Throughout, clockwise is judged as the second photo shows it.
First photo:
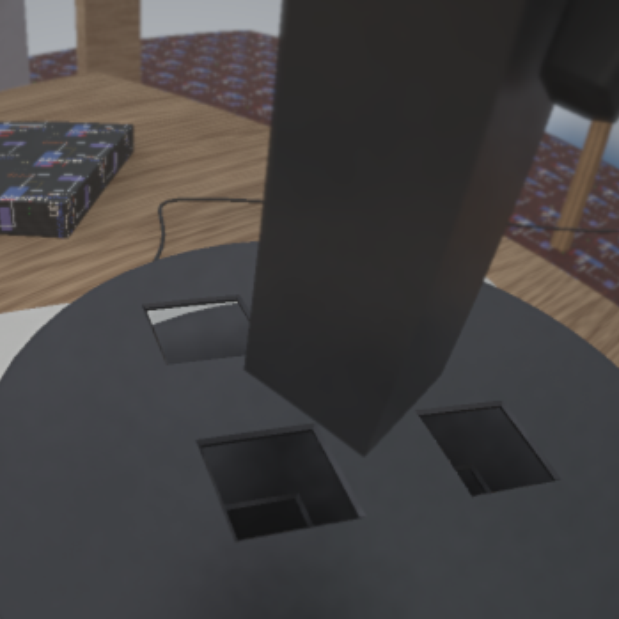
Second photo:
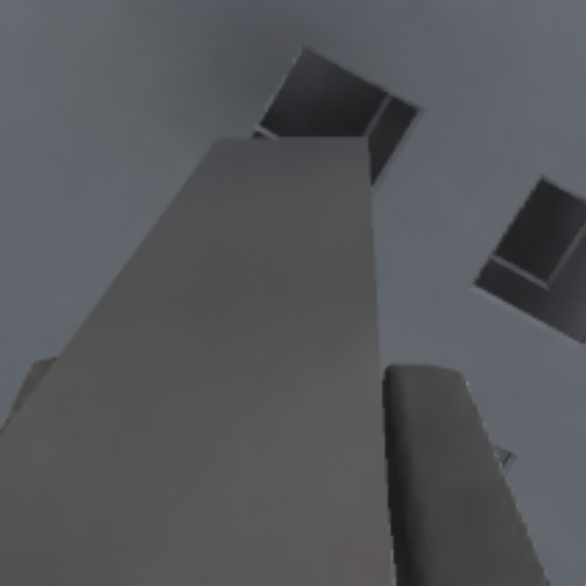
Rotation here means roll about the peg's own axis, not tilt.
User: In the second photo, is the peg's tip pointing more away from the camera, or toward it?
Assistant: away
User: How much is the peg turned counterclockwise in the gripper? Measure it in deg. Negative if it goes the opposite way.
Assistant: +3
